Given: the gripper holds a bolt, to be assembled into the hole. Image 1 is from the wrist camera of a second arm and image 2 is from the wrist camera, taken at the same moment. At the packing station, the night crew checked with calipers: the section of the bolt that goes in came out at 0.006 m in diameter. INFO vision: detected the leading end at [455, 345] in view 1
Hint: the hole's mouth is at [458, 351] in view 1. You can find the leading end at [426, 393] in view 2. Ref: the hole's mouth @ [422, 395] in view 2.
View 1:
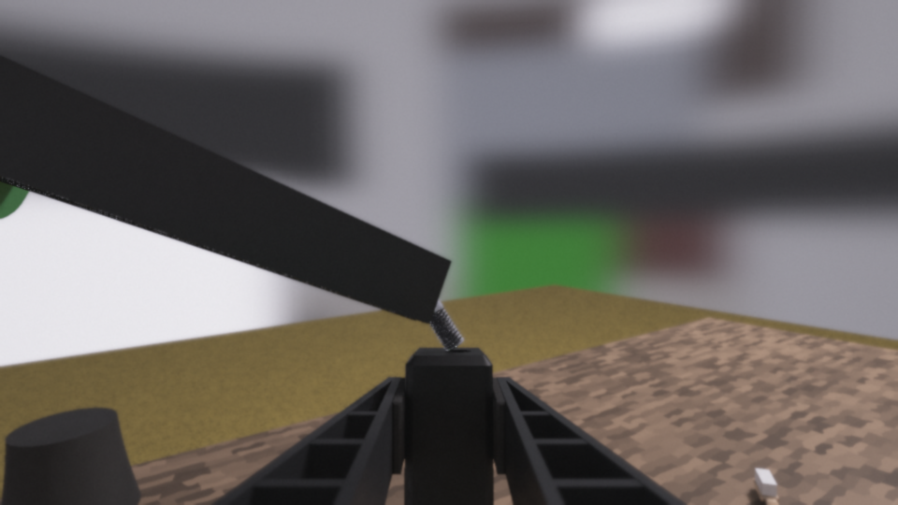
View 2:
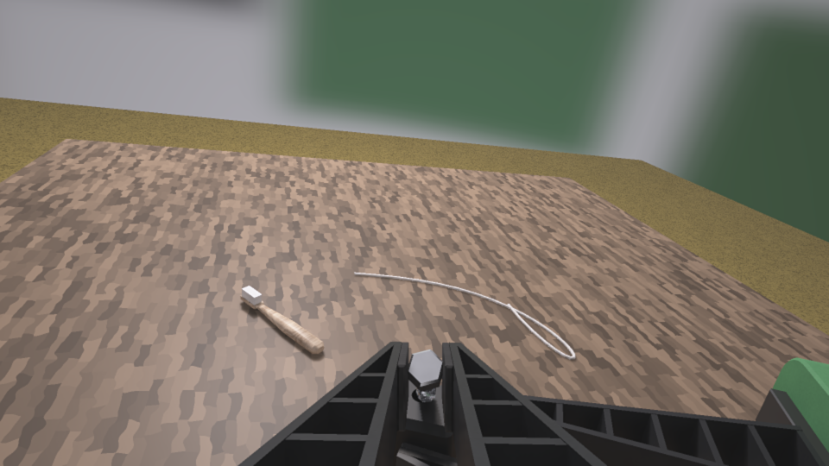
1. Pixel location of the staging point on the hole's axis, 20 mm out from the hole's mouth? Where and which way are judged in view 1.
[457, 275]
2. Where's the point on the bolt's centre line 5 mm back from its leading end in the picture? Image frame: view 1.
[445, 329]
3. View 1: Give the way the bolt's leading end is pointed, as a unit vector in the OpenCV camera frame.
[0.52, 0.85, 0.05]
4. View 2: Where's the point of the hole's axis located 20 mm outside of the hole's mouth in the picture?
[422, 341]
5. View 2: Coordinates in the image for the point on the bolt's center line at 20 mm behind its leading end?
[425, 371]
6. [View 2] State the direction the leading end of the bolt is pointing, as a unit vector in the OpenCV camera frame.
[0.03, 0.60, 0.80]
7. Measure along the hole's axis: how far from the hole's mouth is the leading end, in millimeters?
1.6 mm
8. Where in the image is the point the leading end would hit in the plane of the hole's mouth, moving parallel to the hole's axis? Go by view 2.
[426, 397]
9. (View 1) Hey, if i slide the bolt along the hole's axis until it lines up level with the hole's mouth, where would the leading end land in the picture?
[455, 351]
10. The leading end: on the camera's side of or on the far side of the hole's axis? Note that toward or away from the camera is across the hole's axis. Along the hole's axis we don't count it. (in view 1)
Camera's side
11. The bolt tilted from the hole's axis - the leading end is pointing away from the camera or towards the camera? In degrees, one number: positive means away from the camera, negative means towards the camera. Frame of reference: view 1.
9.2
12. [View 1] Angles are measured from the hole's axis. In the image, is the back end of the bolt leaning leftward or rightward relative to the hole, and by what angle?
Leftward, 31.5°
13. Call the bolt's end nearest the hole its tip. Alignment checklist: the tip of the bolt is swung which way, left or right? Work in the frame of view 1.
right
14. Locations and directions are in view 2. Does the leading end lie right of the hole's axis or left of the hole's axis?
Right
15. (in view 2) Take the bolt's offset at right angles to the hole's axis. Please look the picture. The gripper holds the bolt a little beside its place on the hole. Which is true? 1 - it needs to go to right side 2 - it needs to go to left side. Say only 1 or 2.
2
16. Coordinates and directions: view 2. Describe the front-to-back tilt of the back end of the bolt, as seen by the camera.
Leaning toward the camera
